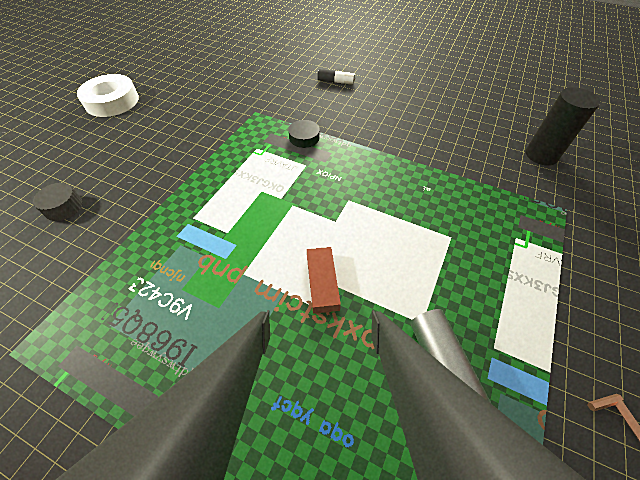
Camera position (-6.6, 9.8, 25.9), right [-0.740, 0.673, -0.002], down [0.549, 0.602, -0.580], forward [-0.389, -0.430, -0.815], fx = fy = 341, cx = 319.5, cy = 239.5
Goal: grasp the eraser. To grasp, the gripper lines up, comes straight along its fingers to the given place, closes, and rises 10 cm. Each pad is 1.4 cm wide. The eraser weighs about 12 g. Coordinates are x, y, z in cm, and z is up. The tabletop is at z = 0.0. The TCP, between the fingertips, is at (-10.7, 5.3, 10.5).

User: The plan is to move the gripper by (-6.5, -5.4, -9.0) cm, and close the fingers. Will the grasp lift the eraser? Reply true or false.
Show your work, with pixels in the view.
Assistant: Open fingertips: (306, 268) and (363, 268)
Their height above the table: 1.5 cm
Way in: clear.
The fingers overlap it by 0.3 cm from their tips.
Width at the pads: 2.1 cm
Once gripped, the pads press on it about 5° from head-on.
Weight: about 12 g
Center of mass: (322, 278)
The pads can hold that.
Answer: true
